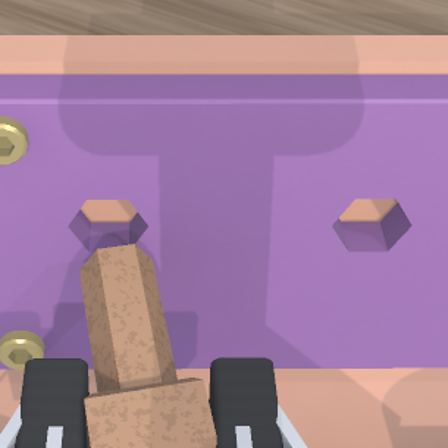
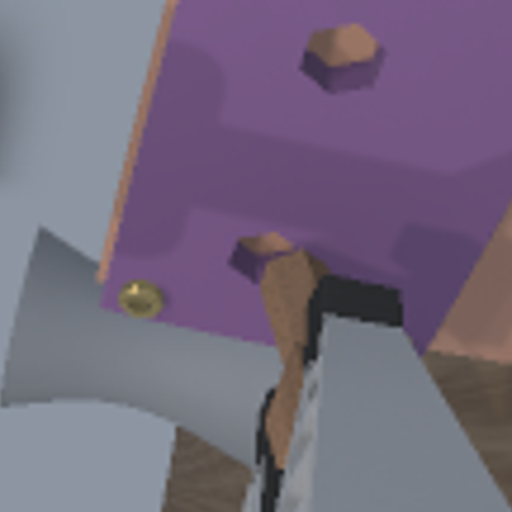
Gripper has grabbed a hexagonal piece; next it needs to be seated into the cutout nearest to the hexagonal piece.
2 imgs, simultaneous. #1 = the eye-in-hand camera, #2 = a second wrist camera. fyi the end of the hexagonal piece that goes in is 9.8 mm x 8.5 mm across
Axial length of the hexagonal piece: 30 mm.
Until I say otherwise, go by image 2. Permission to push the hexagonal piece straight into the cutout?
Not yet. Swing the hexagonal piece's back end 14° left and 7° farther from the camera, pivoting on its tip. Shift the hexagonal piece 4 mm left. Then slide it straight in.
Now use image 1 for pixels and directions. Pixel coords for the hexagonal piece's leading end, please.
[116, 265]
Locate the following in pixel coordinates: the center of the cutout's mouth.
[108, 226]
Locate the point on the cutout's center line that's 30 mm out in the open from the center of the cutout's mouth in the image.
[98, 417]
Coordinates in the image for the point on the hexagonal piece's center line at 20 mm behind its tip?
[141, 407]
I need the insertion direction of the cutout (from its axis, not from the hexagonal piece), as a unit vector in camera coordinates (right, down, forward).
[-0.01, -0.52, 0.85]
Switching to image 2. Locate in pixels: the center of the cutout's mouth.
[265, 259]
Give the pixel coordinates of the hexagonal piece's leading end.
[293, 277]
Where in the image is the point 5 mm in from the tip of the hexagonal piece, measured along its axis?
[301, 300]
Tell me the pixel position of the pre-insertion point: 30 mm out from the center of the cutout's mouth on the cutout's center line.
[256, 436]
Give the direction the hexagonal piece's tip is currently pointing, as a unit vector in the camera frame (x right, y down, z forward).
[-0.25, -0.41, 0.88]
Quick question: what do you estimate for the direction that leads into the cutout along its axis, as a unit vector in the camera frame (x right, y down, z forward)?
[-0.01, -0.52, 0.85]
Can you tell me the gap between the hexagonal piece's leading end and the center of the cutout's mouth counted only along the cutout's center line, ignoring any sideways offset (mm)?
3 mm
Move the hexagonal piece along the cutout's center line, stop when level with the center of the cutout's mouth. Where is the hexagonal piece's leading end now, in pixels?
[294, 259]
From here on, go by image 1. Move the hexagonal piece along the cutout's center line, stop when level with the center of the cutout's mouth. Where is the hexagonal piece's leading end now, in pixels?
[116, 247]
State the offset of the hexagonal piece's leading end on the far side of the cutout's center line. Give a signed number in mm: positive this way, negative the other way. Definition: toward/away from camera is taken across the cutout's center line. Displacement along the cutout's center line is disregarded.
4
